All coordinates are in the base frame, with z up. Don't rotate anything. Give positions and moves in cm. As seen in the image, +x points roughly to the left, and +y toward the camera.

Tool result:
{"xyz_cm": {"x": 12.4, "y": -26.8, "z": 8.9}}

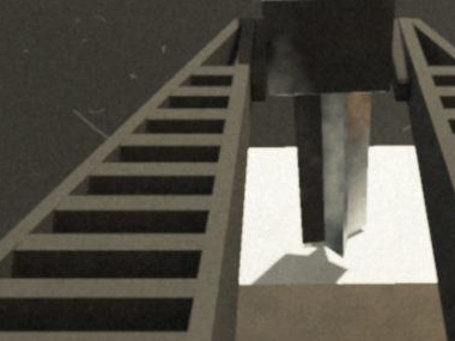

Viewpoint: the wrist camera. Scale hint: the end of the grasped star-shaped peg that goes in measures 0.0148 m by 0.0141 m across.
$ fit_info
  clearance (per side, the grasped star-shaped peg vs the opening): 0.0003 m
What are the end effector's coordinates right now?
{"x": 12.4, "y": -26.8, "z": 8.9}

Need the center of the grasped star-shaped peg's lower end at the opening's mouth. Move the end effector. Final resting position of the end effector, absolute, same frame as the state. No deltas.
{"x": 12.5, "y": -27.4, "z": 8.0}
